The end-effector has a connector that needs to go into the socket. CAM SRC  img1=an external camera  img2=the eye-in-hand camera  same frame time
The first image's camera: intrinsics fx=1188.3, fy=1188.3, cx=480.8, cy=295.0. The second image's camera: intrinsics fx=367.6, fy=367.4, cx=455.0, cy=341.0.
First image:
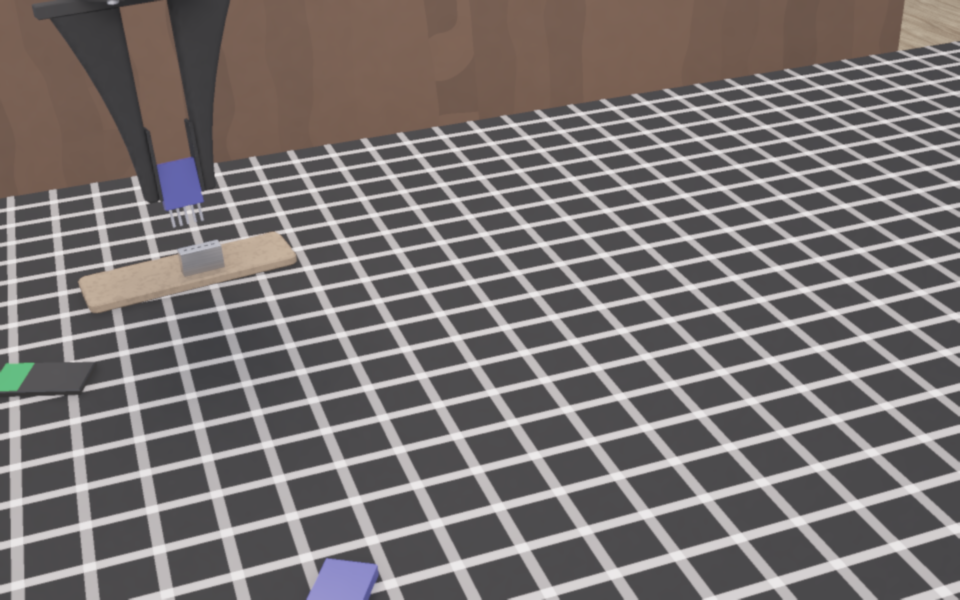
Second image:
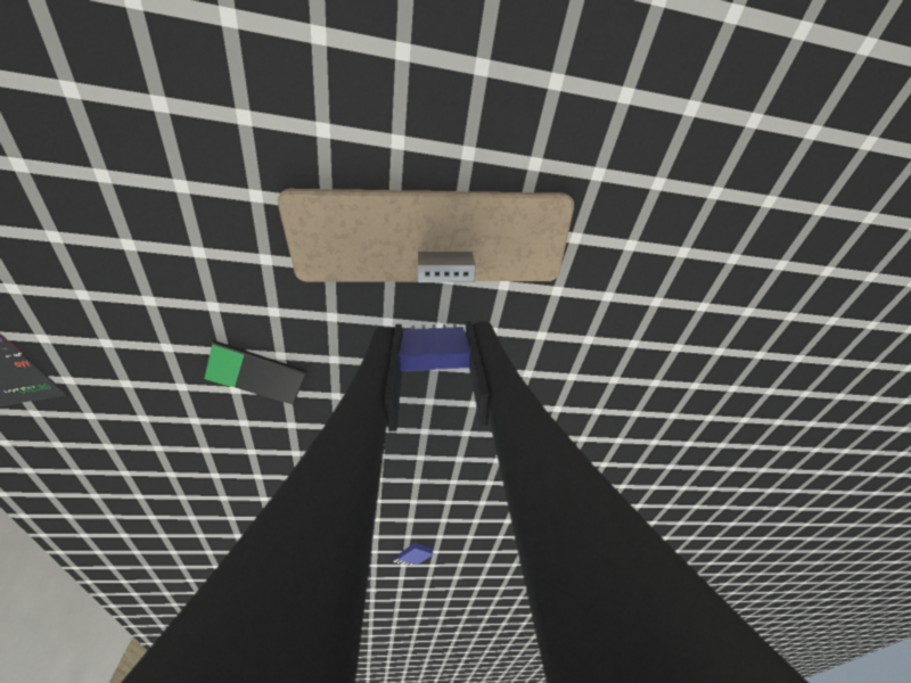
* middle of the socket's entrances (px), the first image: (199, 246)
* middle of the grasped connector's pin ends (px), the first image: (188, 223)
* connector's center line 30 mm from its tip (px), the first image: (174, 163)
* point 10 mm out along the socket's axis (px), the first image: (196, 228)
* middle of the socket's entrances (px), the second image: (446, 274)
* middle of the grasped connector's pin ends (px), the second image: (433, 325)
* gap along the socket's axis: 18.4 mm
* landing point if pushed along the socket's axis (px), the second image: (432, 298)
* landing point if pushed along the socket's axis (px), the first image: (194, 257)

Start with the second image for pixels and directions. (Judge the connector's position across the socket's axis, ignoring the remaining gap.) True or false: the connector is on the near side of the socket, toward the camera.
False

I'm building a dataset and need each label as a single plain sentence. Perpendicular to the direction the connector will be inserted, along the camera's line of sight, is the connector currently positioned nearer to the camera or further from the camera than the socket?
It is positioned further from the camera.

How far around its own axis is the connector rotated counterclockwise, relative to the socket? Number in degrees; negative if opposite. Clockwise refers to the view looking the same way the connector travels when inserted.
2.2

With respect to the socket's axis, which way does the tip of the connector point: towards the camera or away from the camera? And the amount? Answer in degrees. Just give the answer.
away, 15.9 degrees

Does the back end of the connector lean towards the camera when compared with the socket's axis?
yes

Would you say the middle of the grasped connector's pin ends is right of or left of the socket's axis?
left

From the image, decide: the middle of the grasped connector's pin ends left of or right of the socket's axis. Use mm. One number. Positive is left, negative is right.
5.9

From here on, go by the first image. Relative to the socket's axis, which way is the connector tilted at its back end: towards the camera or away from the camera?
away

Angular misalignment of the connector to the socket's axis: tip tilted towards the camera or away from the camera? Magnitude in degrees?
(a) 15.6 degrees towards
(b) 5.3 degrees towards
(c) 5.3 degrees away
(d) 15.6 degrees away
a
